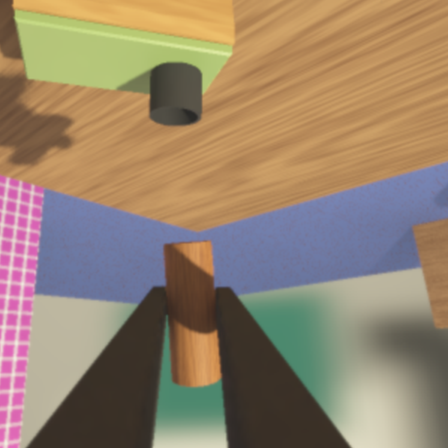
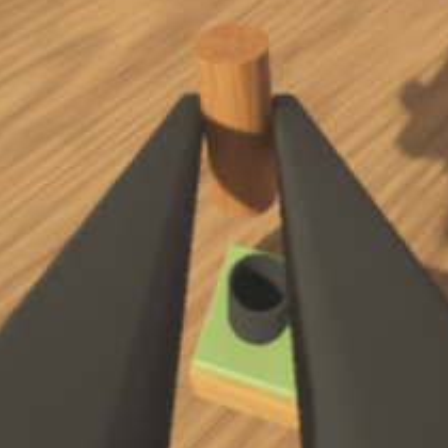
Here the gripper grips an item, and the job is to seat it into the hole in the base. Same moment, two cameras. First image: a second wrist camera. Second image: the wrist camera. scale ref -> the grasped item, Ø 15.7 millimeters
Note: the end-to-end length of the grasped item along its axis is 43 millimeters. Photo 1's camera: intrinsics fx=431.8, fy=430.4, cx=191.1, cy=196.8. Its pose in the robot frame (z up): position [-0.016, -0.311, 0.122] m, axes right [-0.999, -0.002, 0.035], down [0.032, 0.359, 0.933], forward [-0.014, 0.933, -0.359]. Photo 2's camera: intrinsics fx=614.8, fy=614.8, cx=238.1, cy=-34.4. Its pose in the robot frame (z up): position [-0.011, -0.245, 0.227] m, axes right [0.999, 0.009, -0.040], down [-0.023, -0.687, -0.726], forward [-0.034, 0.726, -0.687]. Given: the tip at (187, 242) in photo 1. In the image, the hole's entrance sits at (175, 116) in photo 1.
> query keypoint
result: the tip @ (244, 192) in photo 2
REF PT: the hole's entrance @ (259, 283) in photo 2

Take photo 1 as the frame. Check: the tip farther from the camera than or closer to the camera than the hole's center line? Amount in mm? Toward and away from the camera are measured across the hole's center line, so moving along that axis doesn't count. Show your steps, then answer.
Photo 1: tip at (187, 242), hole at (175, 116)
Photo 2: tip at (244, 192), hole at (259, 283)
Let g be the gap along the axis, d the offset away from photo 1's camera, and s the offset to the right in photo 1
s ≈ 4.6 mm
In photo 1 it looks 40.0 mm out along the axis: 0.93 g + 0.38 d - 0.01 s = 40.0
In photo 2 it looks 19.2 mm out along the axis: 0.48 g + 0.88 d - 0.03 s = 19.2
Solving: g = 43.9 mm, d = -1.9 mm
Final answer: 1.9 mm closer

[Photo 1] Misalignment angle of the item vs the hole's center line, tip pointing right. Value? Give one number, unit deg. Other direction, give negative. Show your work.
Tip at (187, 242)
30 mm back along its center line: (193, 336)
If it were straight, that would be at (185, 338)
The difference has a component of 7.8 px right
At about 3.17 px/mm, that's 7.8 / 3.17 = 2.5 mm
Its rear end leans asin(2.5 / 30) = 5° that way, so its tip points left
Final answer: -5

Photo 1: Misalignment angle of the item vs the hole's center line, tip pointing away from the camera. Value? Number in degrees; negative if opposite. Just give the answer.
-8

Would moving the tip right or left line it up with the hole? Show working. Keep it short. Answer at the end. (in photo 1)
Tip at (187, 242), hole at (175, 116)
Gap along the axis ≈ 44.2 mm
Pushed straight in, it lands at (188, 114)
Its miss has a component of 13.3 px right
Scale that way ≈ 2.88 px/mm
Offset = 13.3 / 2.88 = 4.6 mm
Final answer: Left

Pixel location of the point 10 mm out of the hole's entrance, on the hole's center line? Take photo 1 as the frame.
(174, 144)

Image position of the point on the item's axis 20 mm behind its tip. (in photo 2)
(238, 128)

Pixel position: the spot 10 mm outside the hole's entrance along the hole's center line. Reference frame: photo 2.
(260, 263)

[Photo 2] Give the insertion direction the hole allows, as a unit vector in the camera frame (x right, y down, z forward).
[-0.01, 0.83, 0.56]

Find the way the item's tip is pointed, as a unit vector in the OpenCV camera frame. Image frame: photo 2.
[0.07, 0.89, 0.44]

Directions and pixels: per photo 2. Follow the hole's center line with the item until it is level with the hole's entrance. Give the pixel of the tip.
(242, 290)

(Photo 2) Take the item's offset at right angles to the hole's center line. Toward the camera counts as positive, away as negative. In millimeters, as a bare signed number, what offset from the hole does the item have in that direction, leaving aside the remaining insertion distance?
2.2

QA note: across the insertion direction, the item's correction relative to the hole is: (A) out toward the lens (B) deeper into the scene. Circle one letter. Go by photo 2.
B
